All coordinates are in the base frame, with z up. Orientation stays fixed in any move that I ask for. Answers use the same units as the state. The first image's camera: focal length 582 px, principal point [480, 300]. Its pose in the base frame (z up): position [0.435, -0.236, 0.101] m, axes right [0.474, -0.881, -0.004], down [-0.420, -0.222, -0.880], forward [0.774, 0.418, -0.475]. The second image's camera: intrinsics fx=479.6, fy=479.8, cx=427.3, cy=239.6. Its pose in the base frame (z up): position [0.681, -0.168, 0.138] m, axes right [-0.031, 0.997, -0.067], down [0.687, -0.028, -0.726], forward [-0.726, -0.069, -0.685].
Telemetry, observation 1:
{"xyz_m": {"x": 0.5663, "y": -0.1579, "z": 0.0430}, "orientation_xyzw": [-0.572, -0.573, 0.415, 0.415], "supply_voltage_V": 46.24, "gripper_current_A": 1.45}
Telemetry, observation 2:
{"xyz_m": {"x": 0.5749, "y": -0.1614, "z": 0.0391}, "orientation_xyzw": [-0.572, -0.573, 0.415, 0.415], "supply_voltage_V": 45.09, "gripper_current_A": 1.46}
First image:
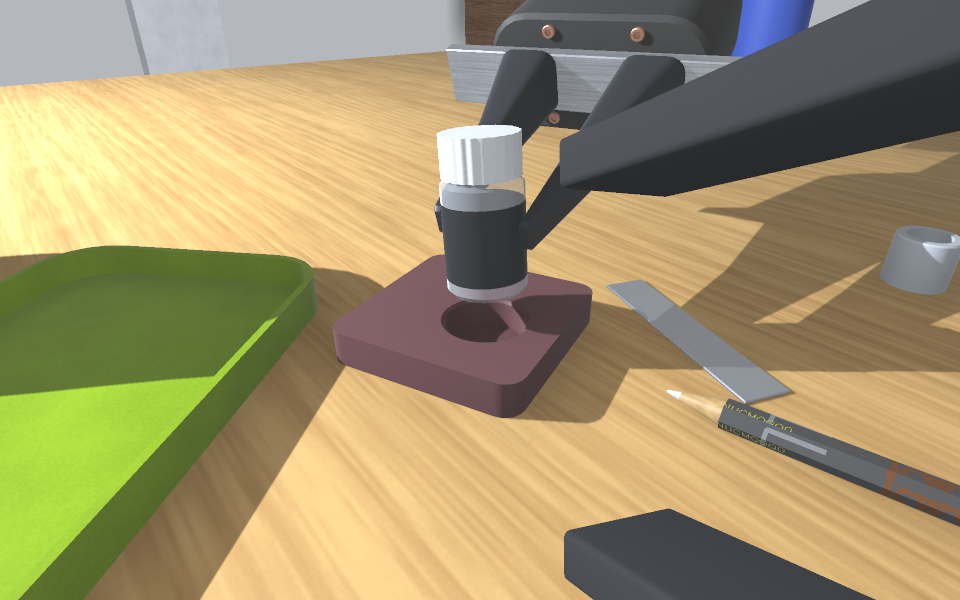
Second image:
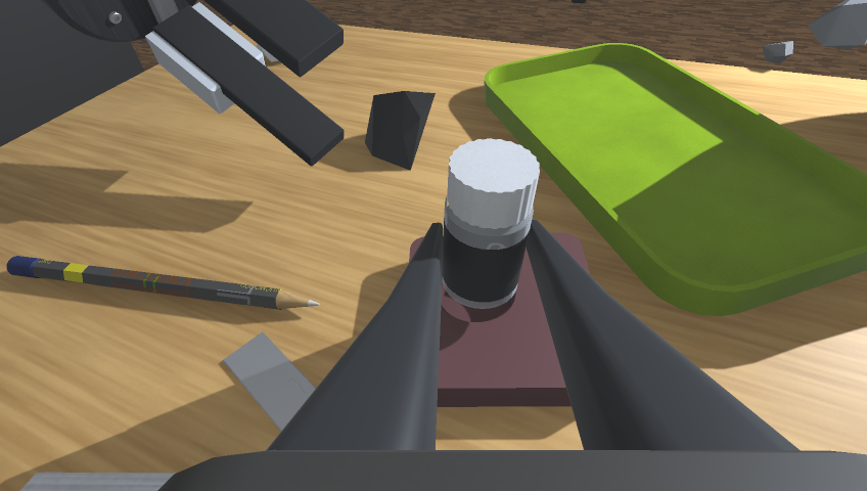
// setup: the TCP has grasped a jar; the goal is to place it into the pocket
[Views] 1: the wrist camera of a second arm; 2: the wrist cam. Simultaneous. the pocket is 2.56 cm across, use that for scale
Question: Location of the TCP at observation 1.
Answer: {"x": 0.5663, "y": -0.1579, "z": 0.0430}

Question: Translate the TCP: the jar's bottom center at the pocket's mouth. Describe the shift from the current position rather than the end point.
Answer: {"x": -0.0036, "y": -0.0010, "z": -0.0084}

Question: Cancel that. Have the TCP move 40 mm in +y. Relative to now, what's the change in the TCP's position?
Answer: {"x": 0.0000, "y": 0.0400, "z": 0.0000}
